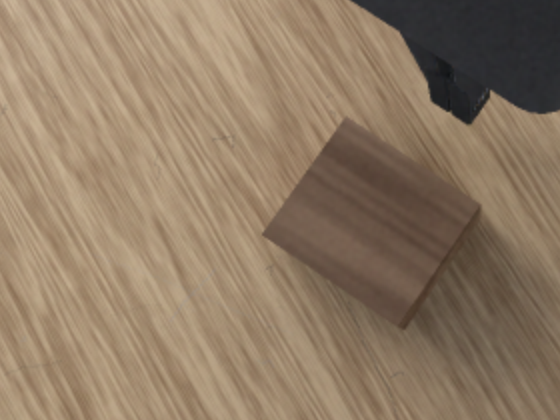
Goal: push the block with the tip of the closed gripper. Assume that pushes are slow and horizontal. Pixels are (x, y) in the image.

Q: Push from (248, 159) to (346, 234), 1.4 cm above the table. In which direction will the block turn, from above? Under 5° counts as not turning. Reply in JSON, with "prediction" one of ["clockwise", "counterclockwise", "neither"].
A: {"prediction": "counterclockwise"}
